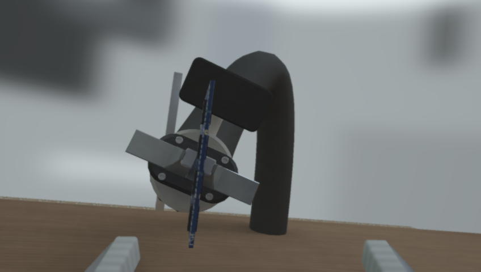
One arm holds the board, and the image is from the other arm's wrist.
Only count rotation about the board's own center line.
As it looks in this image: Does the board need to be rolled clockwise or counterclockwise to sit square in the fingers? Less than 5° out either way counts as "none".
Clockwise
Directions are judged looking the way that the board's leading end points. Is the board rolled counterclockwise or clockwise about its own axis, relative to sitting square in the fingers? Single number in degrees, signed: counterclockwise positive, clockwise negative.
-17
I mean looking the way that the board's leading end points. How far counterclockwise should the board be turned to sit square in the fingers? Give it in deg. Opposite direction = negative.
17
